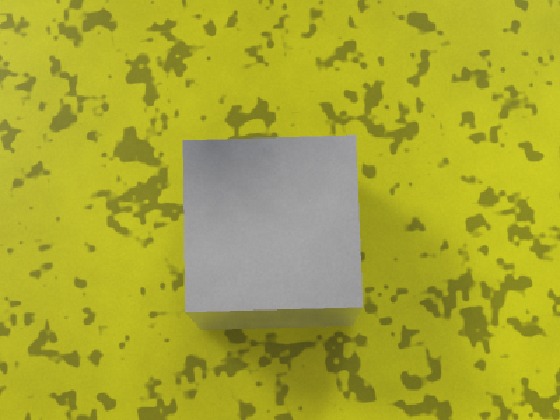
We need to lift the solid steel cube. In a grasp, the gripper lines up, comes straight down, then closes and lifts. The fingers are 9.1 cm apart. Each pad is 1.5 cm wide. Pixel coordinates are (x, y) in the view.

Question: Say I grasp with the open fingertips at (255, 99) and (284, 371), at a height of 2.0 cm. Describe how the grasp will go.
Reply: It's held firmly, and lifts cleanly.
